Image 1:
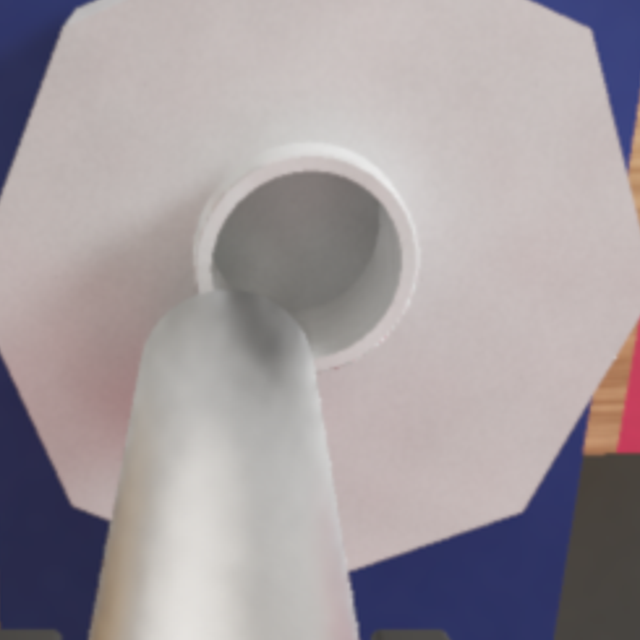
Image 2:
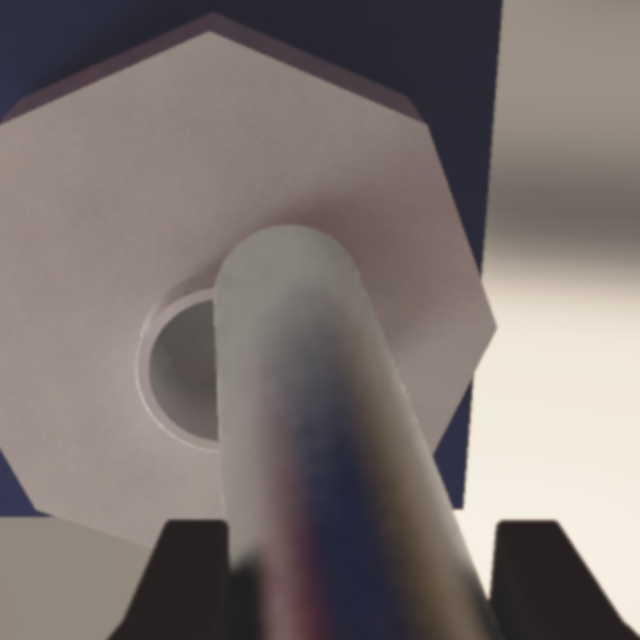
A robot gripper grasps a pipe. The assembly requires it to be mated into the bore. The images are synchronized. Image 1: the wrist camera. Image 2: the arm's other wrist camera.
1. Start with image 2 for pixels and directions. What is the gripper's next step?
Shift the pipe 10.5 mm left and 13.6 mm away from the camera. Then slide it straight in.
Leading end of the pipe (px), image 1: [226, 374]
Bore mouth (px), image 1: [306, 268]
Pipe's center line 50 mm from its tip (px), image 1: [224, 527]
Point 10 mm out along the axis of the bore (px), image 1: [312, 287]
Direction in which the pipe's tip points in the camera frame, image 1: [0.07, -0.46, 0.88]
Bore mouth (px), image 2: [225, 372]
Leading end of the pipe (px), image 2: [288, 298]
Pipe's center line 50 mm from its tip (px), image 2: [316, 430]
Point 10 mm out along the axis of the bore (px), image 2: [224, 395]
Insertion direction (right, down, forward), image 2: [-0.03, -0.46, 0.89]
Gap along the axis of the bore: 3.6 mm
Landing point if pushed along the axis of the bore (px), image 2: [287, 291]
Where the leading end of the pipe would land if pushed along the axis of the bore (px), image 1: [225, 366]
